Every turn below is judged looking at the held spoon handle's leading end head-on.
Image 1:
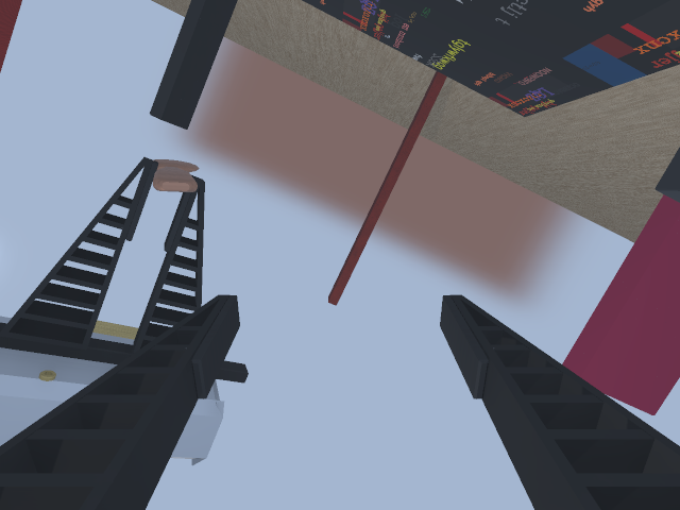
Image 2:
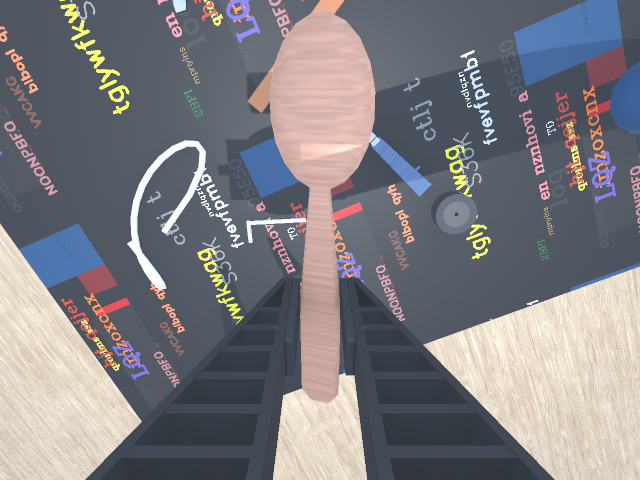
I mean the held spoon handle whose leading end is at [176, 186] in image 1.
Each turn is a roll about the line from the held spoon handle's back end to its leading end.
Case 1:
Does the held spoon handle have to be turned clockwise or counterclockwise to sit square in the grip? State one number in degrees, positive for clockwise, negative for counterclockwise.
19
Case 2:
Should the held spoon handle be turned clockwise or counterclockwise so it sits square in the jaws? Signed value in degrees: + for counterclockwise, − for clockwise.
-19
